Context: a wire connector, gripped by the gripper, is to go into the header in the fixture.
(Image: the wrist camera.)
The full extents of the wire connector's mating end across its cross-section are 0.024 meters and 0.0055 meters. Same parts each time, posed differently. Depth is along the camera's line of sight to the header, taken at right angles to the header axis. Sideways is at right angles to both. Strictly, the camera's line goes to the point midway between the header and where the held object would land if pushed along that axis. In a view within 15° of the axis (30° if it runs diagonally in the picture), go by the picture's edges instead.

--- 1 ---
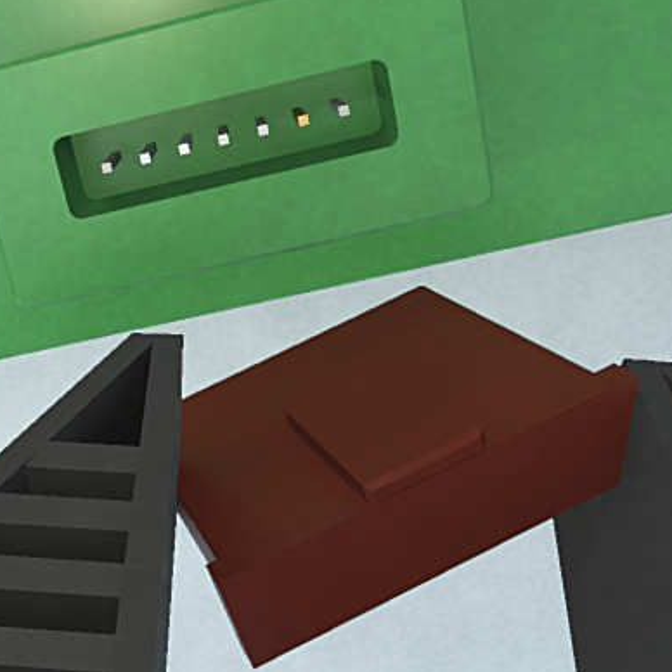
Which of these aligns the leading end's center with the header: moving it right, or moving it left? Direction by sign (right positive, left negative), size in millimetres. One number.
-5

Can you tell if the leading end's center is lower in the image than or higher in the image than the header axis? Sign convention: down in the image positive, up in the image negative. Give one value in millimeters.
17

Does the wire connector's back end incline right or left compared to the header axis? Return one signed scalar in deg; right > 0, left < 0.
18.0
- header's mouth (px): (223,141)

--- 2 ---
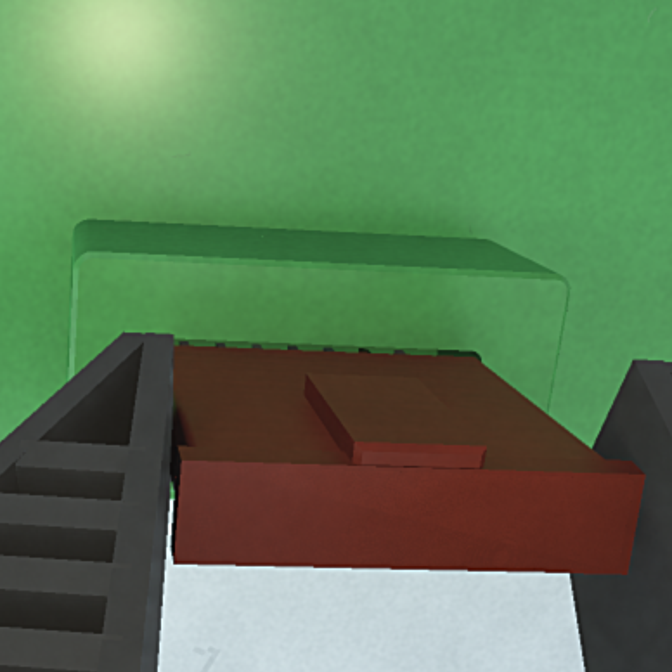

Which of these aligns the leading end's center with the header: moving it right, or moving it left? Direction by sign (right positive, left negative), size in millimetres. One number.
0

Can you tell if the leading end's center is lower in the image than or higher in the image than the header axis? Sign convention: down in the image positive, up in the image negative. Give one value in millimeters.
0

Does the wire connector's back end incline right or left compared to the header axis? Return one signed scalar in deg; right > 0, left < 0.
0.1
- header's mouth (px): (316,384)

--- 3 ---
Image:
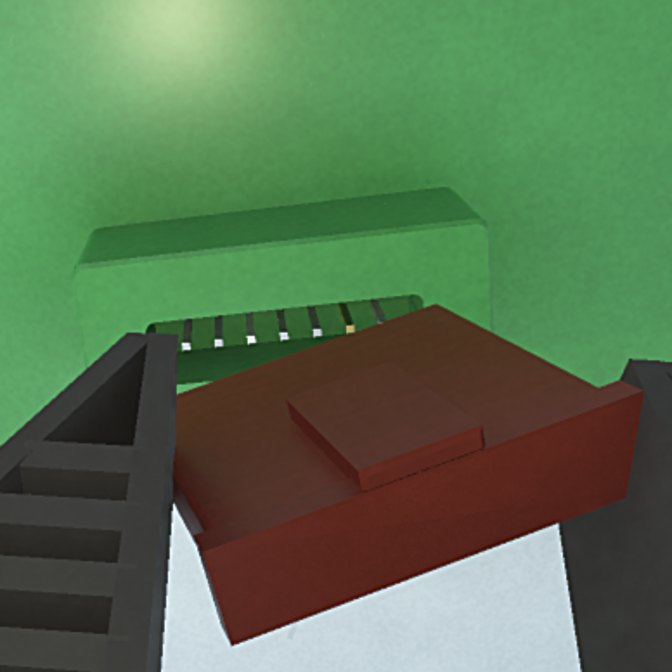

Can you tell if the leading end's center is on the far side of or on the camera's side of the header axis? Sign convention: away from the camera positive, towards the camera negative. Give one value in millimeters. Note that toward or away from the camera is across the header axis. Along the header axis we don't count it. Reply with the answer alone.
-2

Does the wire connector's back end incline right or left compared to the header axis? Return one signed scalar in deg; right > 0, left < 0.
15.5
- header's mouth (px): (285,341)

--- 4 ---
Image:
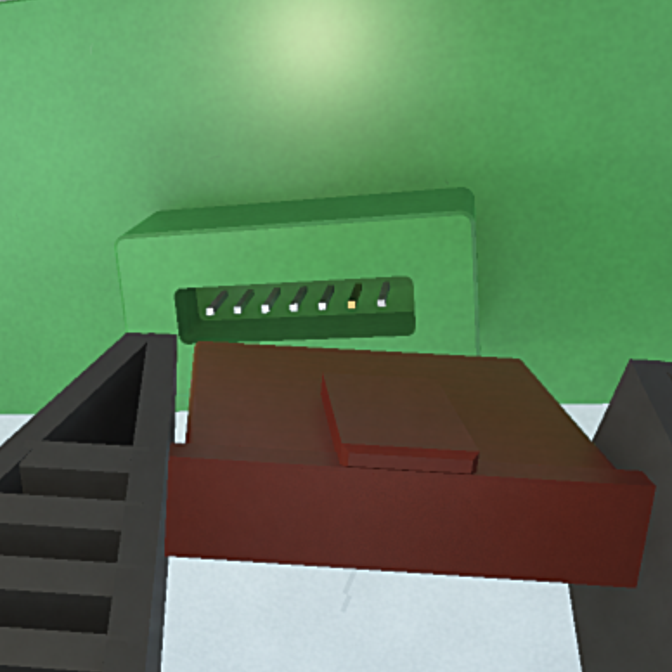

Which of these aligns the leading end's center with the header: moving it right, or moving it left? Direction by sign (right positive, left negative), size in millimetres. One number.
-7

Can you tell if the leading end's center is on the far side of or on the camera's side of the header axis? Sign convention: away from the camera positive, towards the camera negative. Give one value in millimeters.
-6

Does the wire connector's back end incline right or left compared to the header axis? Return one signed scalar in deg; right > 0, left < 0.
10.9
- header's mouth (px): (291,311)

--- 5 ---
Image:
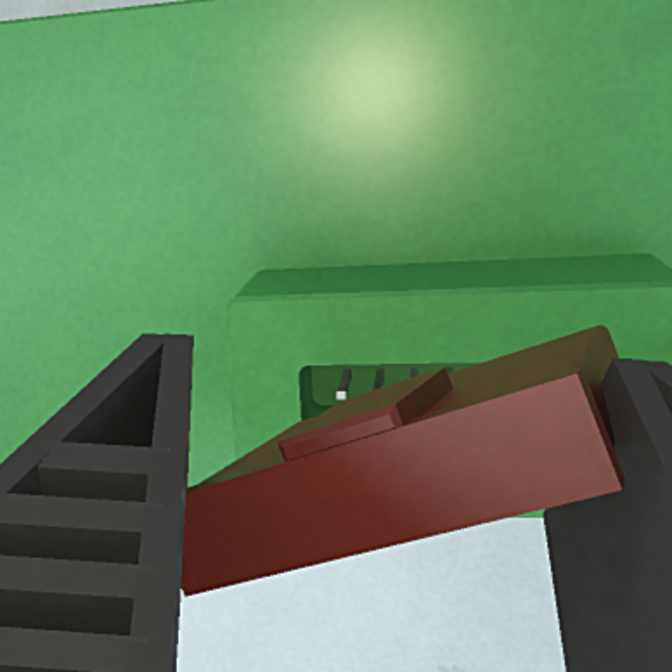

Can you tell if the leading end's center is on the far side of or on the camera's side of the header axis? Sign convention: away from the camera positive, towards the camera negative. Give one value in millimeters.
-2

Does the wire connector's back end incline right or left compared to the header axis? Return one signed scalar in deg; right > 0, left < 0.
-12.7
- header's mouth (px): (450,399)

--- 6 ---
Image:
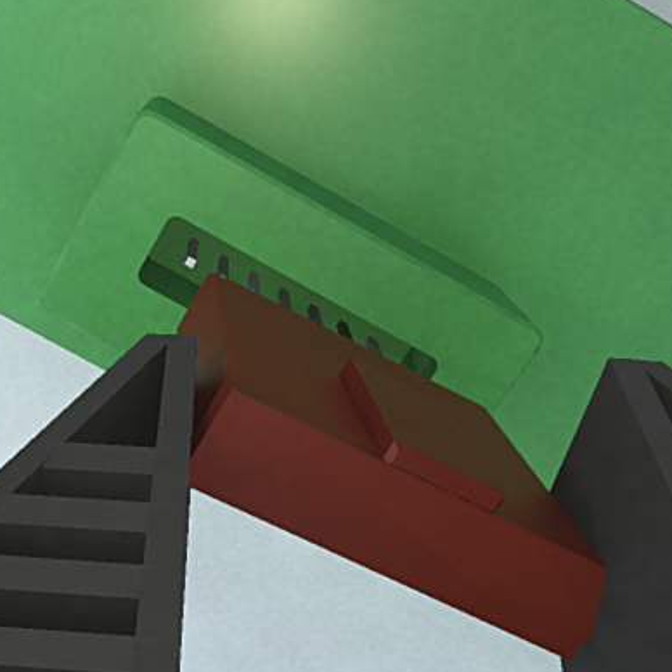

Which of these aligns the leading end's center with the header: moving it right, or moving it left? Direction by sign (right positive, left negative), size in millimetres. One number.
-3

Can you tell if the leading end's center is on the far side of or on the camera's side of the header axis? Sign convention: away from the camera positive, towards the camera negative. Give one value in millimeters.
3

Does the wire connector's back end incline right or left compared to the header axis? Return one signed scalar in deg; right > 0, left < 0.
4.3
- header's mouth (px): (288,321)

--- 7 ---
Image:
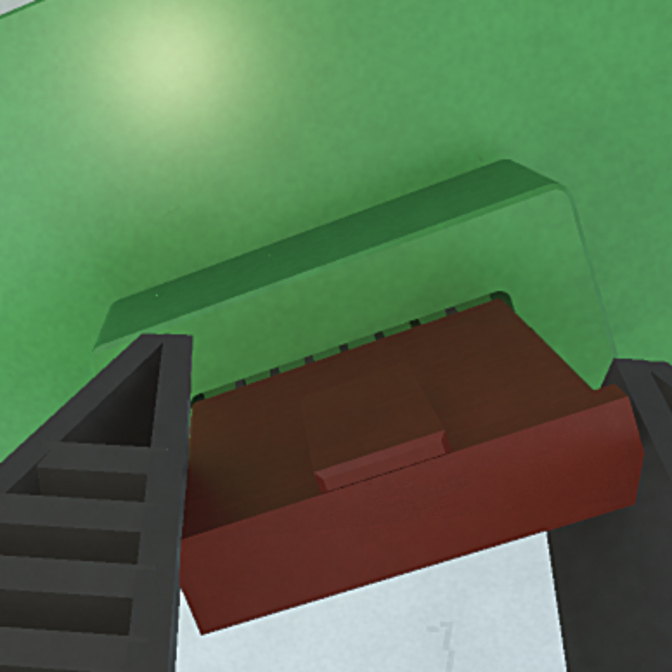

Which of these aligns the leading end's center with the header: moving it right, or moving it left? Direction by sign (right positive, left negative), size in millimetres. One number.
0

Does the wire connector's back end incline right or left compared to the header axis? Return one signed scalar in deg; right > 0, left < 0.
0.1
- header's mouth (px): (356,381)

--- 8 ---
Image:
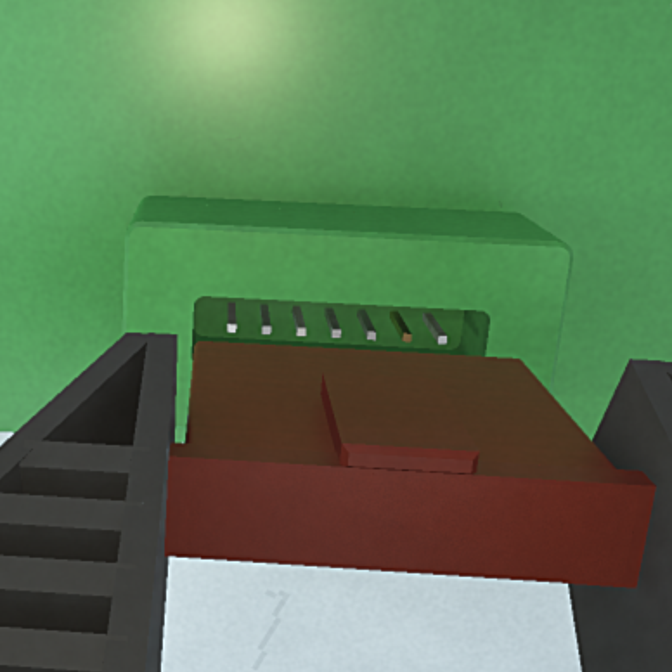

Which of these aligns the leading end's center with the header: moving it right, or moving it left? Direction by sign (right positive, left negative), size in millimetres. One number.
0

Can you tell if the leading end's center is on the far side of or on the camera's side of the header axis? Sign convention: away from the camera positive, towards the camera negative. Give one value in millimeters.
0

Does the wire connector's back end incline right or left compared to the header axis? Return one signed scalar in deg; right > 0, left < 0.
0.0
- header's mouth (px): (338,338)
